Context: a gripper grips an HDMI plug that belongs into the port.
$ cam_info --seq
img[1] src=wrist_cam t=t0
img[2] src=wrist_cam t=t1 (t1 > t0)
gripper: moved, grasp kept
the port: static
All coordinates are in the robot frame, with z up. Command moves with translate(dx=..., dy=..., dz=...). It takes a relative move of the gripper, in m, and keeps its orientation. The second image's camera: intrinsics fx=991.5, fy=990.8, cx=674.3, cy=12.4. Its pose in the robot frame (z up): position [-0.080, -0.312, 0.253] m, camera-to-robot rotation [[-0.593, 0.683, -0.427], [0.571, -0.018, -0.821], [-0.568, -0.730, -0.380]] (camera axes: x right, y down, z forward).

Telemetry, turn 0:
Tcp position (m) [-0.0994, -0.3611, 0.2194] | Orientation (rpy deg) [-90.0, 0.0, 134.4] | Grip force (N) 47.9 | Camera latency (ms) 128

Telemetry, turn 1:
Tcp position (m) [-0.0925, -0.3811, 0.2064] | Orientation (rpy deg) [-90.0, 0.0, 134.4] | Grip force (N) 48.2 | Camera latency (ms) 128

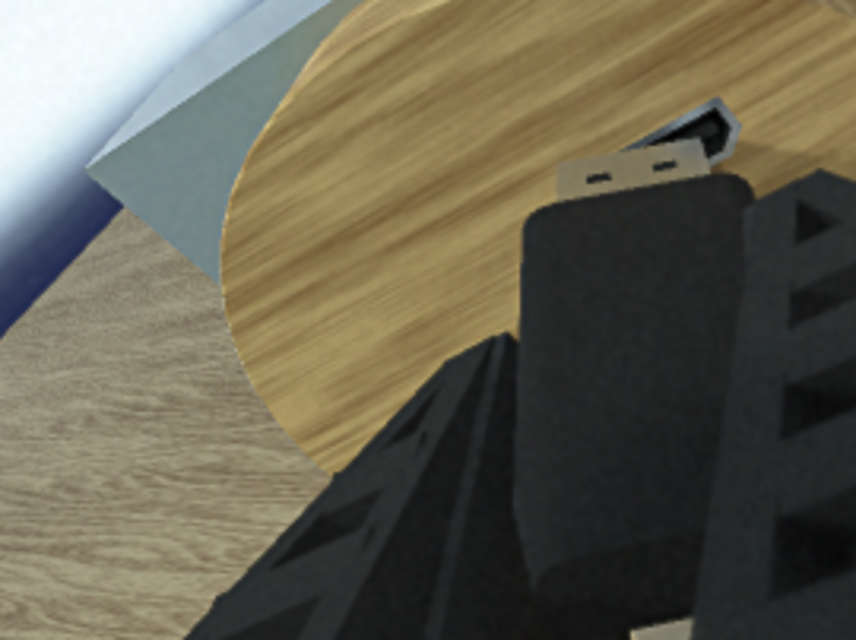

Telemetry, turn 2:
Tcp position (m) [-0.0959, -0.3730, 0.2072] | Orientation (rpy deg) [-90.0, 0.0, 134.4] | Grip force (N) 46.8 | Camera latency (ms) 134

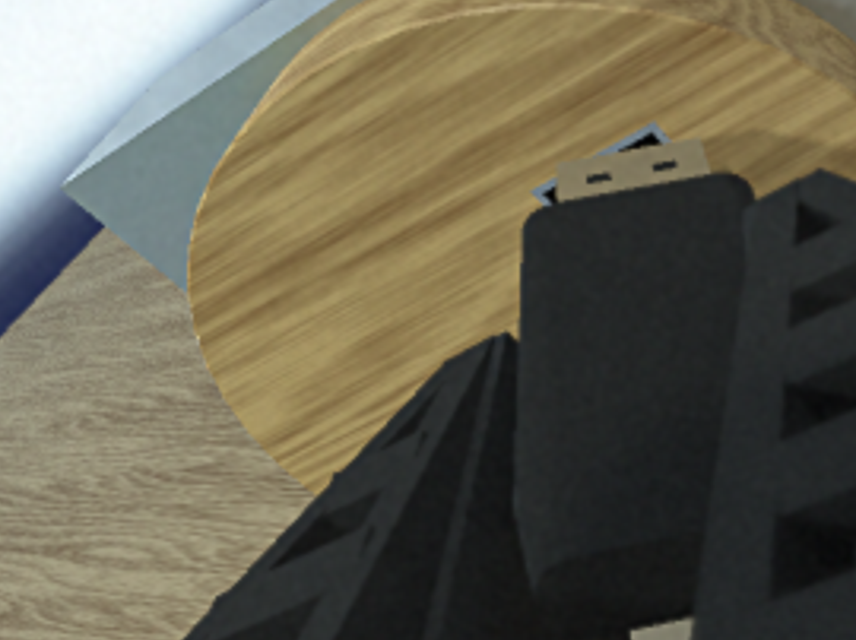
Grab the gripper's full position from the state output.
[-0.0959, -0.3730, 0.2072]

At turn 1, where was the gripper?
[-0.0925, -0.3811, 0.2064]
